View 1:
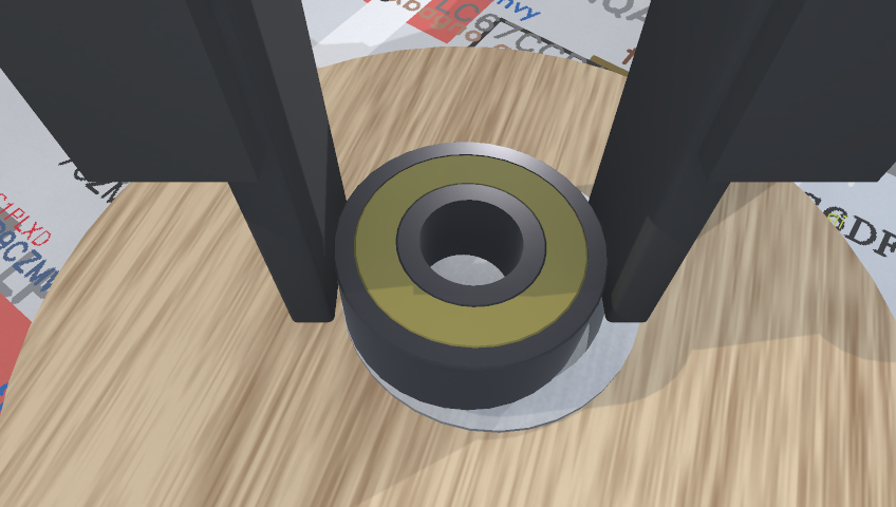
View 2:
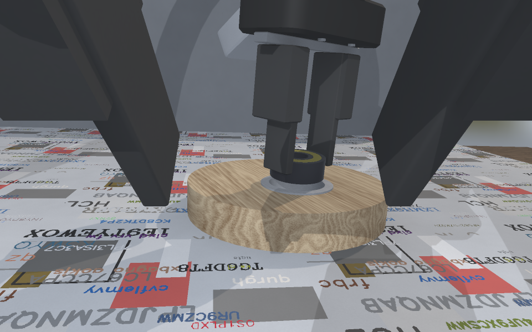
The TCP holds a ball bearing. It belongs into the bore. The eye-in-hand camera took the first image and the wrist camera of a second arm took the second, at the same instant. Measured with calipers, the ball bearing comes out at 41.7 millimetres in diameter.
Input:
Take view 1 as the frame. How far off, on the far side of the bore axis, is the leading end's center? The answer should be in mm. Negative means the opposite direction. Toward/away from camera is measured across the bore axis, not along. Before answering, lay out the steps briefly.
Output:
View 1: leading end at (464, 292), bore at (490, 279)
View 2: leading end at (296, 175), bore at (296, 182)
Let g be the gap along the axis, d the offset away from view 1's camera, and s the offset to the right in view 1
s ≈ -4.4 mm
In view 1 it looks -2.9 mm out along the axis: 0.47 g + 0.88 d + 0.04 s = -2.9
In view 2 it looks 5.9 mm out along the axis: 0.96 g - 0.19 d - 0.18 s = 5.9
Solving: g = 4.3 mm, d = -5.4 mm
Answer: -5.4
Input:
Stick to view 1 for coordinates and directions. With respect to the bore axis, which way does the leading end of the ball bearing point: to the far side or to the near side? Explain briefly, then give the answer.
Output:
Leading end at (464, 292)
10 mm back along its center line: (468, 261)
If it were straight, that would be at (466, 264)
The difference has a component of 3.7 px to the far side
At about 5.47 px/mm, that's 3.7 / 5.47 = 0.7 mm
Its tail end leans asin(0.7 / 10) = 4° that way, so its leading end points to the near side
Answer: near side
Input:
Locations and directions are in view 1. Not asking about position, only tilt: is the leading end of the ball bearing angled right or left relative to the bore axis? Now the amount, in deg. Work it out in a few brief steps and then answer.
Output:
Leading end at (464, 292)
10 mm back along its center line: (468, 261)
If it were straight, that would be at (466, 264)
The difference has a component of 2.1 px right
At about 6.28 px/mm, that's 2.1 / 6.28 = 0.3 mm
Its tail end leans asin(0.3 / 10) = 2° that way, so its leading end points left
Answer: 2 degrees left
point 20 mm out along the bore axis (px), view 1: (498, 219)
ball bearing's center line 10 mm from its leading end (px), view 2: (297, 162)
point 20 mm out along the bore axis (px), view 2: (298, 157)
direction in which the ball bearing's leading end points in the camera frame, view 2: [-0.06, 0.96, 0.29]
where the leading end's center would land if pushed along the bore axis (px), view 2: (296, 180)
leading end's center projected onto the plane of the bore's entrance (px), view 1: (464, 303)
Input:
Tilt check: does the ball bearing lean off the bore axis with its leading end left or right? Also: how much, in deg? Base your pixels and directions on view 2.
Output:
1 degree left
